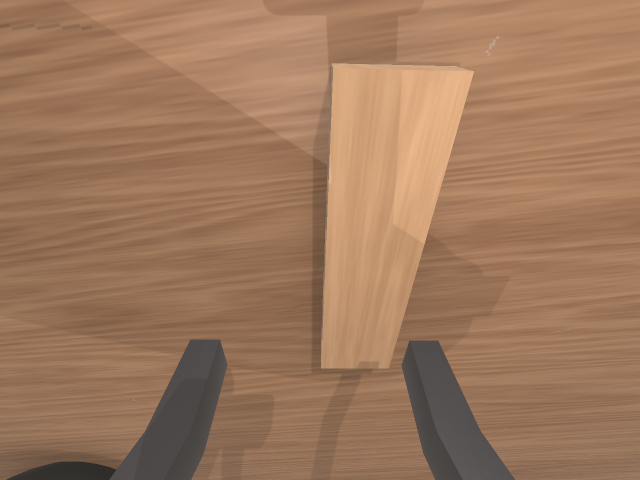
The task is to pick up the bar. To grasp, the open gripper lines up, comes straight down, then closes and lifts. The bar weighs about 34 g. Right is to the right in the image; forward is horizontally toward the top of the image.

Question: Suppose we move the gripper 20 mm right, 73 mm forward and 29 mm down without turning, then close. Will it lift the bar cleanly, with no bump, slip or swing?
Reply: Yes

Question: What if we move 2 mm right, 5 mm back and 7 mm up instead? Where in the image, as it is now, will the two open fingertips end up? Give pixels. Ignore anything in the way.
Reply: [228, 379] and [414, 379]

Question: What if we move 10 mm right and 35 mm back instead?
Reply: [263, 401] and [414, 401]

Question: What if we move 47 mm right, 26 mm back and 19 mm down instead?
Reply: [349, 348] and [488, 348]

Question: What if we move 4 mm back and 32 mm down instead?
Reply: [244, 293] and [386, 294]
